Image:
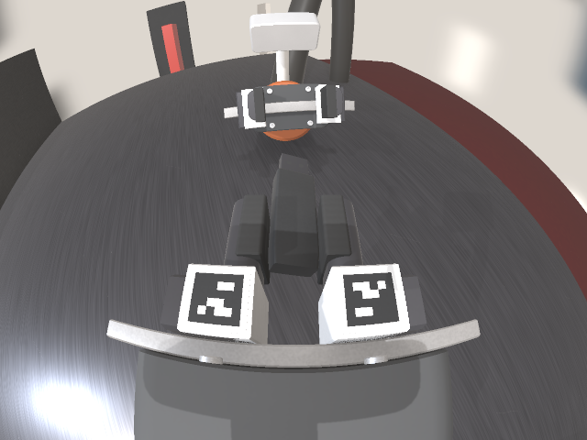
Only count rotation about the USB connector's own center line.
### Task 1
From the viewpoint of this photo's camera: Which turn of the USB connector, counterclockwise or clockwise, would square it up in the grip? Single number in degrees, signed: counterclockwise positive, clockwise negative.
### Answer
19
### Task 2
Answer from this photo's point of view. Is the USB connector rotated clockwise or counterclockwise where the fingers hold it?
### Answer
Clockwise
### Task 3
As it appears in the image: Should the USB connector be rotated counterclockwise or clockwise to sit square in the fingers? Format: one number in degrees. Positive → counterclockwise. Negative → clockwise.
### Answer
19
